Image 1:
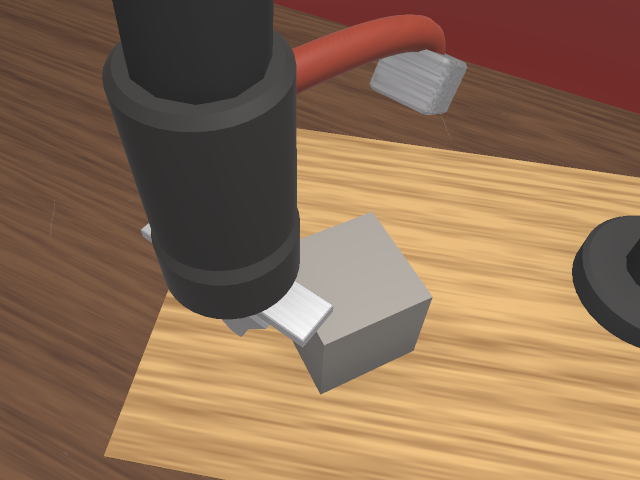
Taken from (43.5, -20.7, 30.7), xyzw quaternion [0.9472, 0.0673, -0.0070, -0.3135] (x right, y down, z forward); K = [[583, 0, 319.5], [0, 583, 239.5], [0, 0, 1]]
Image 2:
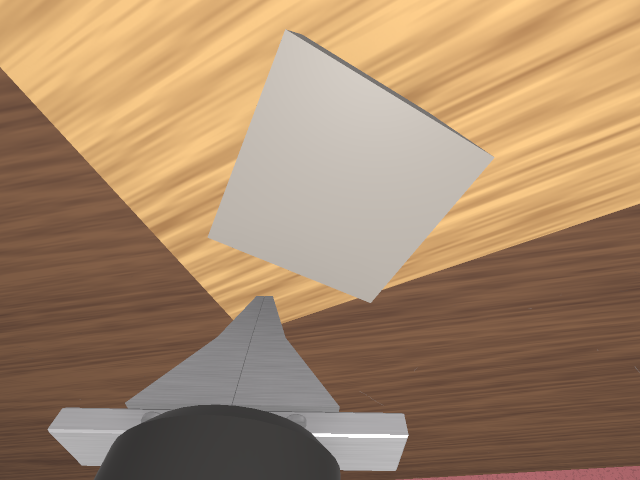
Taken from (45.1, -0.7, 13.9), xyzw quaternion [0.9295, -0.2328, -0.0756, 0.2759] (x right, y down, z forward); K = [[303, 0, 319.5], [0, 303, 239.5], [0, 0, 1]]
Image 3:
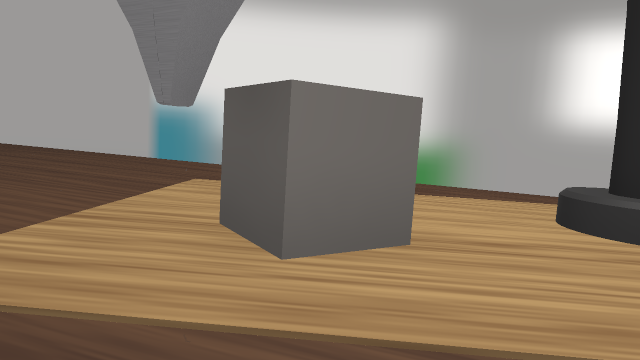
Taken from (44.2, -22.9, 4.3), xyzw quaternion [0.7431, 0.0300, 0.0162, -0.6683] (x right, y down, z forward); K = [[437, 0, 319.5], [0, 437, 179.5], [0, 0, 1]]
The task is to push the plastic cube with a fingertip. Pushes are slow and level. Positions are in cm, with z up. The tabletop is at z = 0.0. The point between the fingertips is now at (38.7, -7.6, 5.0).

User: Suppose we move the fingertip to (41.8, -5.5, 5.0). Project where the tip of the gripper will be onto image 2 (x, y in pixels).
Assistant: (305, 236)

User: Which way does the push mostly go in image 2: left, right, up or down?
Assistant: up

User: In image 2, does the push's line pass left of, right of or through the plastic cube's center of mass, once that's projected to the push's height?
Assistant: Through it

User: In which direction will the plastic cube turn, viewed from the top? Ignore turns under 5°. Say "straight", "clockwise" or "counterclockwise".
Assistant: straight
